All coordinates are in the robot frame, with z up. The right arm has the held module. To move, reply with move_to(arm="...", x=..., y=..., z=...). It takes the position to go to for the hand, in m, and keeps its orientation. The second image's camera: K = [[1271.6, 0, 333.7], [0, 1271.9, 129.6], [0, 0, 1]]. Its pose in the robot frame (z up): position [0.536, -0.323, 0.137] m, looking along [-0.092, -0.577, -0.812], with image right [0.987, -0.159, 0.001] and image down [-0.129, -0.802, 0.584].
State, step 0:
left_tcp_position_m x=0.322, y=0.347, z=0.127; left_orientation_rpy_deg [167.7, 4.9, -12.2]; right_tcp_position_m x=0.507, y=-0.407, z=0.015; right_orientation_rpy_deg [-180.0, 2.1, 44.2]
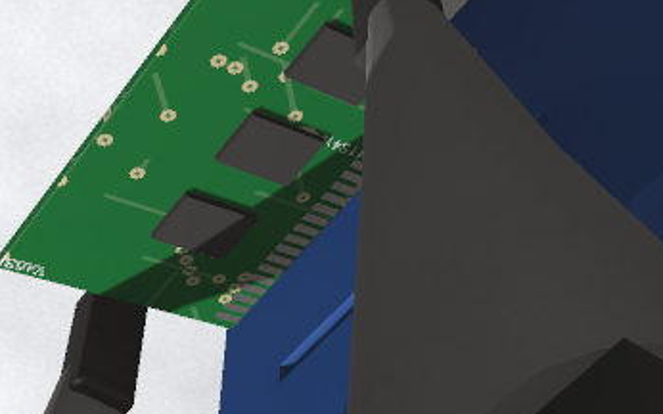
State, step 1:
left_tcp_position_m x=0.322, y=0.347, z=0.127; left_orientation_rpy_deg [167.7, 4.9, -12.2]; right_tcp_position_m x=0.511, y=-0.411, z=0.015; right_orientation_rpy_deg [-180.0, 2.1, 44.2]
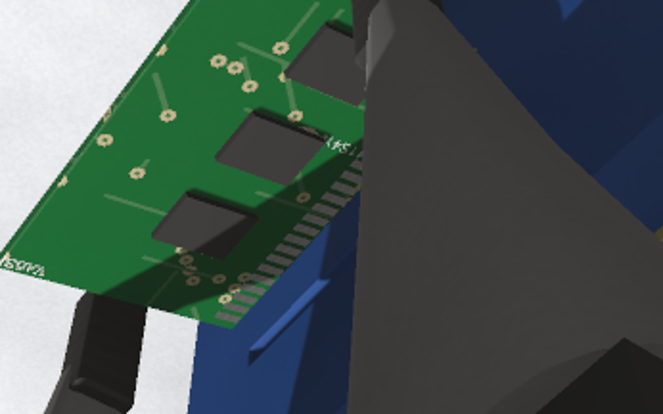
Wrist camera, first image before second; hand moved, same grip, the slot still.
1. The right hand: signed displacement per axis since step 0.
x=0.004, y=-0.004, z=0.000

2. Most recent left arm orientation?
[167.7, 4.9, -12.2]
